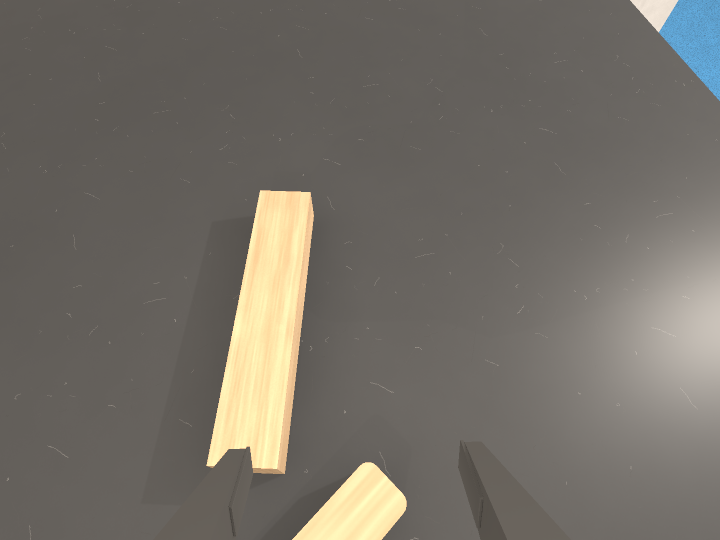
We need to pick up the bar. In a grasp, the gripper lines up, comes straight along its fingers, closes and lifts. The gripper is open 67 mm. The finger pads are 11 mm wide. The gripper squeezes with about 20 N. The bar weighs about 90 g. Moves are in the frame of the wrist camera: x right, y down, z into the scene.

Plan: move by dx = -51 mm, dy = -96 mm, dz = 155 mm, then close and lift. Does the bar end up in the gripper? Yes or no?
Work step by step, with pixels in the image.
Open fingertips: (232, 217) and (332, 215)
Their height above the table: 16 mm
Way in: clear.
The fingers overlap it by 22 mm from their tips.
Width at the pads: 35 mm
Once gripped, the pads press on it head-on.
Weight: about 90 g
Center of mass: (271, 315)
The pads can hold that.
Answer: Yes

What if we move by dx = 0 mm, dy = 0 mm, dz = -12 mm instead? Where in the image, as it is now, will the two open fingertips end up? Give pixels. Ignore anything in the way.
(241, 477) and (468, 470)

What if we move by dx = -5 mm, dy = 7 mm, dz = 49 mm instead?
(268, 426) and (422, 422)

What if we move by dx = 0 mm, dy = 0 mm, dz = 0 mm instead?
(250, 459) and (457, 453)
